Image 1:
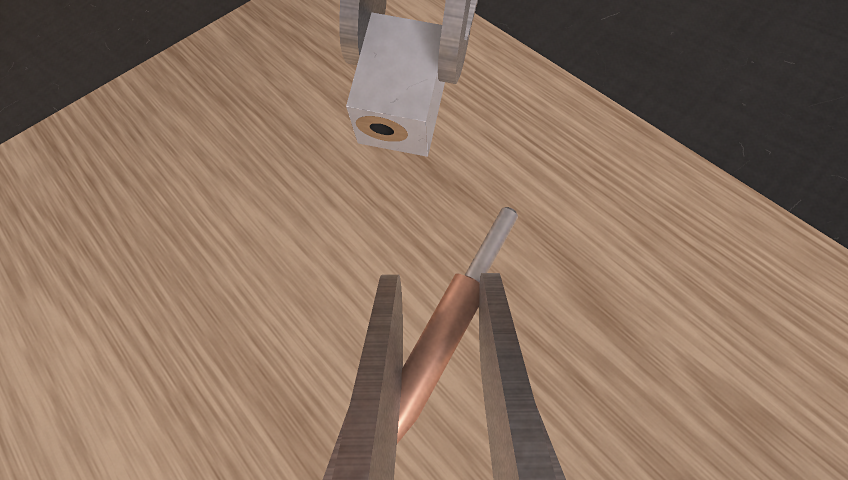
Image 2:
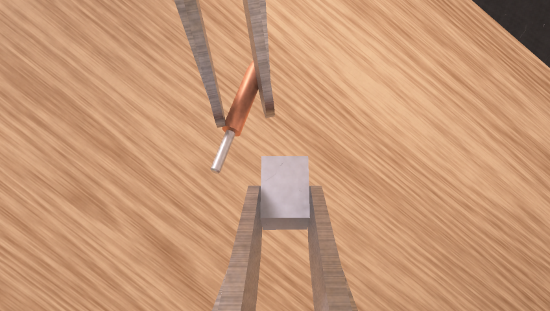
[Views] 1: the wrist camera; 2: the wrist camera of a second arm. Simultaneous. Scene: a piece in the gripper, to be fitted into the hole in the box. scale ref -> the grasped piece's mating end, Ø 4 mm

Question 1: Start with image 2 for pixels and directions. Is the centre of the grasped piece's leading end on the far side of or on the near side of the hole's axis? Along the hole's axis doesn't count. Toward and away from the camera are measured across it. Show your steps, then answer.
Image 2: tip at [214, 171], hole at [288, 164]
Image 1: tip at [511, 210], hole at [381, 129]
Let g be the gap along the axis, d the offset away from image 2's camera, and s the offset to the right in image 2
s ≈ -25.9 mm
In image 2 it looks -2.8 mm out along the axis: 0.93 g - 0.38 d - 0.04 s = -2.8
In image 1 it looks 9.3 mm out along the axis: 0.91 g + 0.39 d + 0.12 s = 9.3
Solving: g = 4.5 mm, d = 21.2 mm
So: Far side
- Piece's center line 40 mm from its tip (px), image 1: [419, 376]
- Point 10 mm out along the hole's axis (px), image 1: [369, 177]
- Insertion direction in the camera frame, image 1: [0.20, -0.95, 0.25]
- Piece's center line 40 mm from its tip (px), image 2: [249, 86]
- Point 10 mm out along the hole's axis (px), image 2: [288, 136]
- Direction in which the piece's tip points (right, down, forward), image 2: [-0.30, 0.88, -0.38]
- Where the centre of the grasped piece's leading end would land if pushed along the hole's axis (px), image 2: [213, 183]
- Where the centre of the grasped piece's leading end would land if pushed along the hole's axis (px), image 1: [514, 191]
